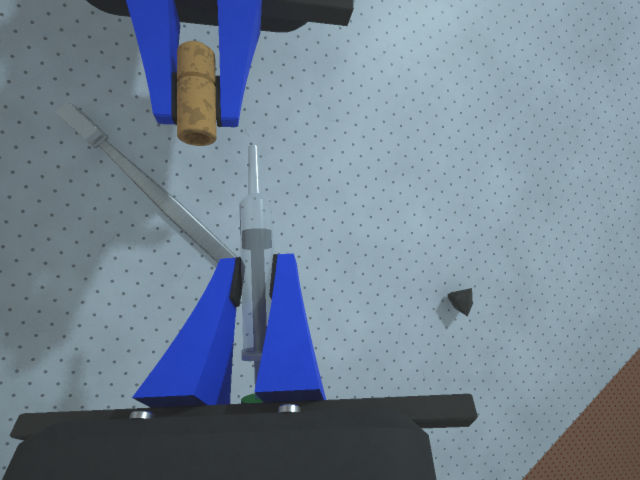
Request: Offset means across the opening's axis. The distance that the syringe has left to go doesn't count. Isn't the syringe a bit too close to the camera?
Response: No

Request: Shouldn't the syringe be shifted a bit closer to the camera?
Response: Yes

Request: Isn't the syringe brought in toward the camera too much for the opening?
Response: No

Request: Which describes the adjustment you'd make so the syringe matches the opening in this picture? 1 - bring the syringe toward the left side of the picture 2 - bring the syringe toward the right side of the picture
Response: 1
